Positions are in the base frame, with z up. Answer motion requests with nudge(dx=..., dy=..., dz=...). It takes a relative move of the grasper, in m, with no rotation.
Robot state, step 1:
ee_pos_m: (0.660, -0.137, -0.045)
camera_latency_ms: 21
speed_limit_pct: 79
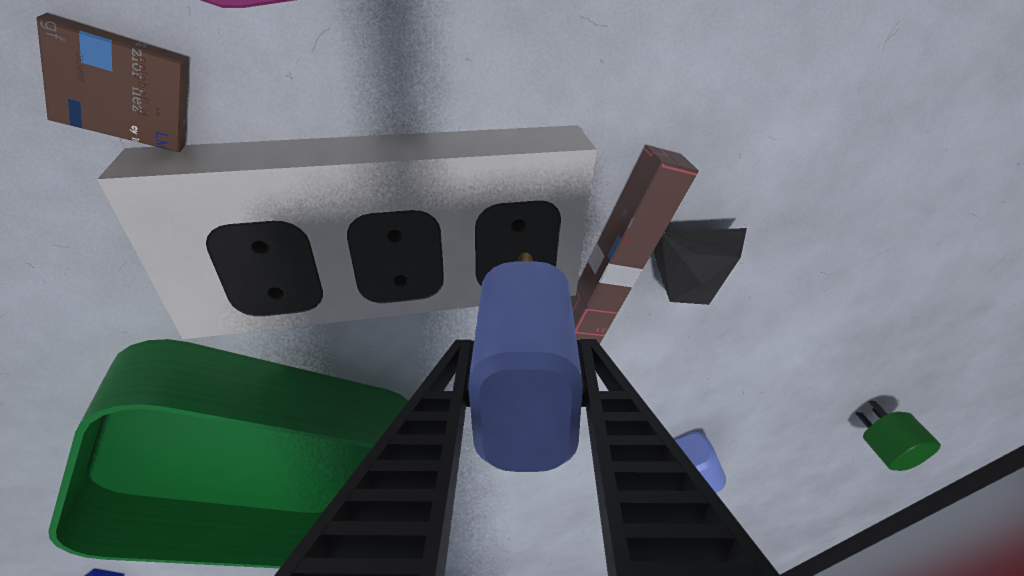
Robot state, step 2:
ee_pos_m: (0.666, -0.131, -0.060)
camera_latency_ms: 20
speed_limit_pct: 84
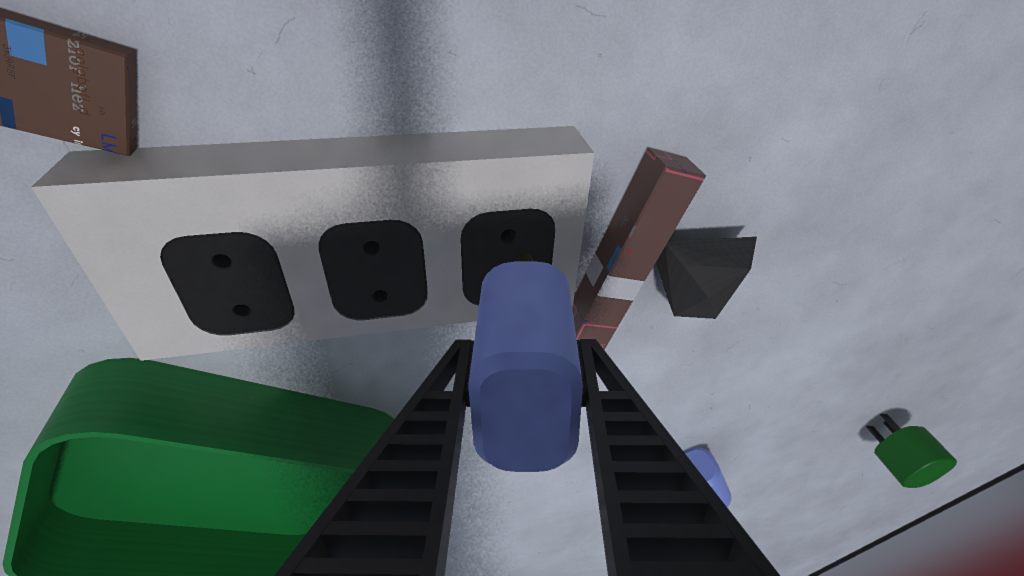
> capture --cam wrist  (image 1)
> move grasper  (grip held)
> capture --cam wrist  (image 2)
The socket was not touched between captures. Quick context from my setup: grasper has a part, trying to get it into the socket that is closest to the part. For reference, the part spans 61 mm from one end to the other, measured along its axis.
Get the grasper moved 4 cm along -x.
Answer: nudge(dx=-0.040, dy=0.000, dz=0.000)
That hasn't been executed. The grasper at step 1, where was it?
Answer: (0.660, -0.137, -0.045)
